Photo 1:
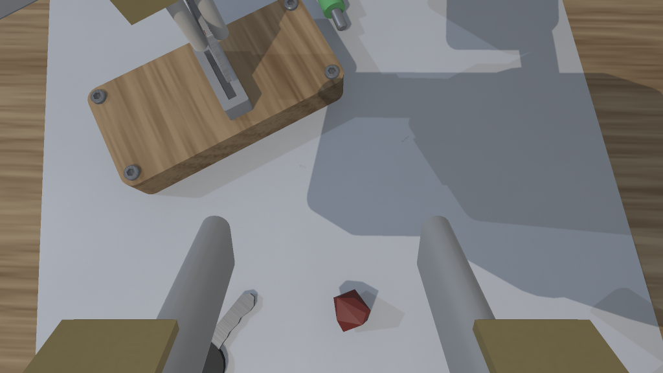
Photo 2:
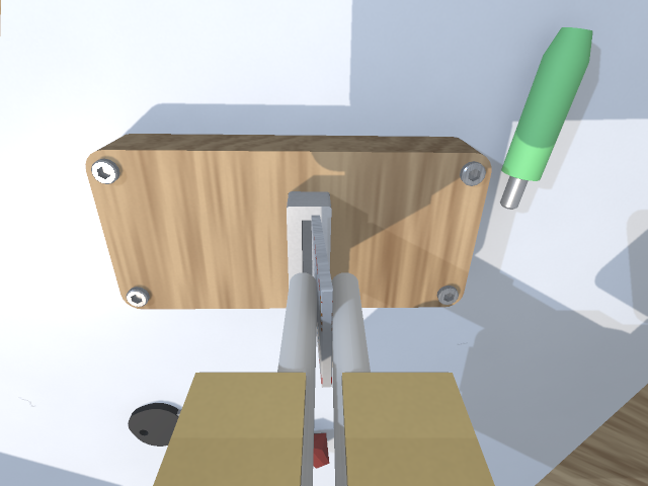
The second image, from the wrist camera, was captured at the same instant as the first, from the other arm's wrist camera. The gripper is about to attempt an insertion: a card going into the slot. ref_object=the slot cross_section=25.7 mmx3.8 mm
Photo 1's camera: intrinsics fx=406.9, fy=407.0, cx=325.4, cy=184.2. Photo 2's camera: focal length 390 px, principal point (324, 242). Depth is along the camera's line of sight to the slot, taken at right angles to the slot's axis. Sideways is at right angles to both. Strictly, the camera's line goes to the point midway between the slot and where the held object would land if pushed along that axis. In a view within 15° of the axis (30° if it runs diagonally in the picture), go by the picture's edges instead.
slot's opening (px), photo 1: (220, 73)
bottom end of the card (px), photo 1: (217, 59)
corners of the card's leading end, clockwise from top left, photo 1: (202, 38), (207, 36), (232, 81), (227, 83)
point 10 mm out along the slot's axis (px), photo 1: (213, 61)
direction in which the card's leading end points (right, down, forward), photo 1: [-0.02, 0.25, 0.97]
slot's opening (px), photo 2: (309, 263)
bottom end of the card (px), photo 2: (316, 256)
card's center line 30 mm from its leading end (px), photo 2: (326, 335)
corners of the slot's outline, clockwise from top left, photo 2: (301, 220), (316, 220), (315, 301), (302, 301)
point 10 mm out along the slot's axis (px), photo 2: (309, 283)
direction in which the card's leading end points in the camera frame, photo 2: [-0.08, -0.48, 0.88]
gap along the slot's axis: 0.0037 m
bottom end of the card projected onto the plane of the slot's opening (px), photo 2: (315, 249)
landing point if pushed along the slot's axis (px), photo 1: (219, 64)
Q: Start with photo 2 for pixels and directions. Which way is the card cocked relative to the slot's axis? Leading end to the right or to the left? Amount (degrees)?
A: left, 2.8°
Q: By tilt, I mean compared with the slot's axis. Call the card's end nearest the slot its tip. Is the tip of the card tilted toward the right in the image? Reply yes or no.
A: no
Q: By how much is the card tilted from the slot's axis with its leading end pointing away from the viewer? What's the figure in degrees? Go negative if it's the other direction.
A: -0.1
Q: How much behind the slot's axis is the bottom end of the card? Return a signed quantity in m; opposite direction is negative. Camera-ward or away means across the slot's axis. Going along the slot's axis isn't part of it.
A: -0.0041
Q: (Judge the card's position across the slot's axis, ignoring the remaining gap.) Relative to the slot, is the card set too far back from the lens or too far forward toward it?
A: Too far forward toward the lens, 4.1 mm.
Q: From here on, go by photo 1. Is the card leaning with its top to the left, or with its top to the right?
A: Top to the right
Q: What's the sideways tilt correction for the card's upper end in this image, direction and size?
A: Left, 2.8°
